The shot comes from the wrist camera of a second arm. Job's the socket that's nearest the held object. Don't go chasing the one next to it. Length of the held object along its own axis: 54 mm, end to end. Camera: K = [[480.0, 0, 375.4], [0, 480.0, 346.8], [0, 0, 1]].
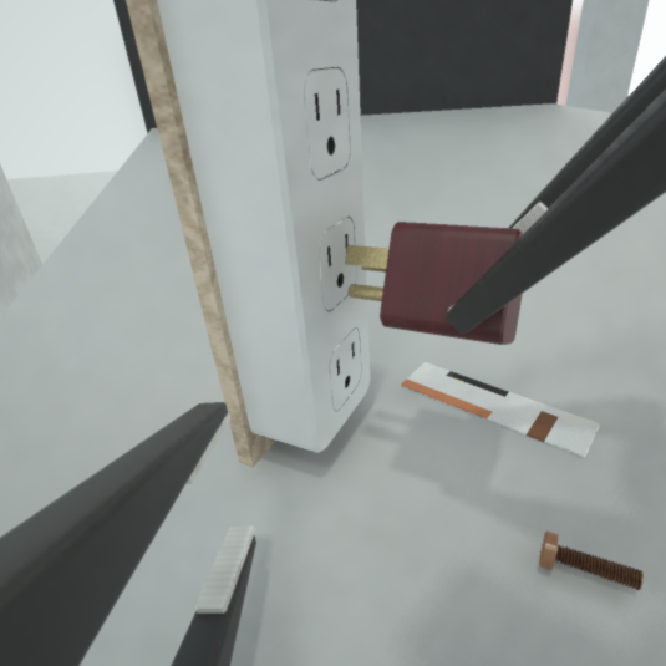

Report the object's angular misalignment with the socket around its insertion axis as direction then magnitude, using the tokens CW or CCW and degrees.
CW 29
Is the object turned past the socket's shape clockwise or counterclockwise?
clockwise
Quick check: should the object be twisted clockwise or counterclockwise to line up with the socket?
counterclockwise
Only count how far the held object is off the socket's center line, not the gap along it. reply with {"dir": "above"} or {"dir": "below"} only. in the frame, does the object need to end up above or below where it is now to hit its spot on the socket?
{"dir": "above"}
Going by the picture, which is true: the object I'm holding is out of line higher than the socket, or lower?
lower
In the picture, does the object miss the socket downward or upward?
It misses downward in the picture.
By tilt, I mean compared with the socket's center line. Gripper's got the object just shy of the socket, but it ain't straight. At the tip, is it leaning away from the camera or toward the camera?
Away
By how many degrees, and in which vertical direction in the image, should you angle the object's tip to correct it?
2° up
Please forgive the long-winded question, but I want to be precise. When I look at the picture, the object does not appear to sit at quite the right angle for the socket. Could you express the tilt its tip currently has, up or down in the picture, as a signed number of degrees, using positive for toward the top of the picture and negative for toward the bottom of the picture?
-2°
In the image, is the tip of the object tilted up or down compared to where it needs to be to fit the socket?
down
